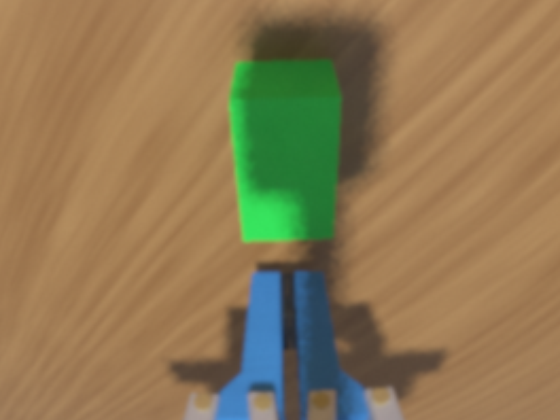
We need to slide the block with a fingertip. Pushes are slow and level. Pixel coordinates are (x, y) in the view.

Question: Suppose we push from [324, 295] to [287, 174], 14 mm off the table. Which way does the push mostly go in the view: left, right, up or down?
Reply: up

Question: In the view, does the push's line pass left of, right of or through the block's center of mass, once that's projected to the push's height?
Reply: Through it

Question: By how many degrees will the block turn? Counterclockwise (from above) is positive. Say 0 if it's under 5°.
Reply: 0
